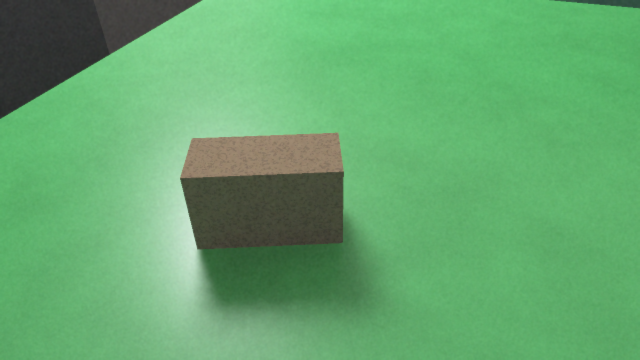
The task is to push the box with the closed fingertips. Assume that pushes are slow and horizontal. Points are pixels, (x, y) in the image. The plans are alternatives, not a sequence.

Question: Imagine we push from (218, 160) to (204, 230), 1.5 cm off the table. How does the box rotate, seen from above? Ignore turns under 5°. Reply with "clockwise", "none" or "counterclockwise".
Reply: counterclockwise

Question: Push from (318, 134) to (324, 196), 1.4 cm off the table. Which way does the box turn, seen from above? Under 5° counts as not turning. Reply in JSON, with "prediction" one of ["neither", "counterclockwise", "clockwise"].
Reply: {"prediction": "clockwise"}

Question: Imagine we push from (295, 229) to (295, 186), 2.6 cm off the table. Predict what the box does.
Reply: It slides, and turns counterclockwise by about 30° (seen from above).

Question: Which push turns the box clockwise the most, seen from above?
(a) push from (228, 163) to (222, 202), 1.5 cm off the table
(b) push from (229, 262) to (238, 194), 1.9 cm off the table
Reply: (b)

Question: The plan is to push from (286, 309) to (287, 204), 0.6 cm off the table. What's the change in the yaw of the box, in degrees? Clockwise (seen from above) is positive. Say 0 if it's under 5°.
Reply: -25

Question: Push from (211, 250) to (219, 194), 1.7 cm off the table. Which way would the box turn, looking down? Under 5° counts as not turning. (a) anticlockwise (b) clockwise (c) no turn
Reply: b

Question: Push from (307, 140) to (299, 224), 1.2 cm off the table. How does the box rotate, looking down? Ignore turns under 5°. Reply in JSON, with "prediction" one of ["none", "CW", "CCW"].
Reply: {"prediction": "CW"}
